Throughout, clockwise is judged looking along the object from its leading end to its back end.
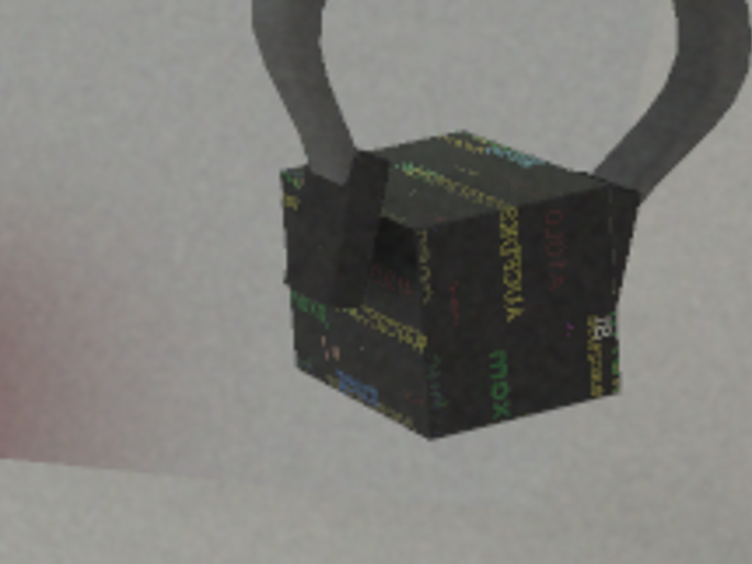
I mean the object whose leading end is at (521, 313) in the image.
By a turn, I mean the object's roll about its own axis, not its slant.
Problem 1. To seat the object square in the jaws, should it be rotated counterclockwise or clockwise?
clockwise

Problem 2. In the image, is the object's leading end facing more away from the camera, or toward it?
toward
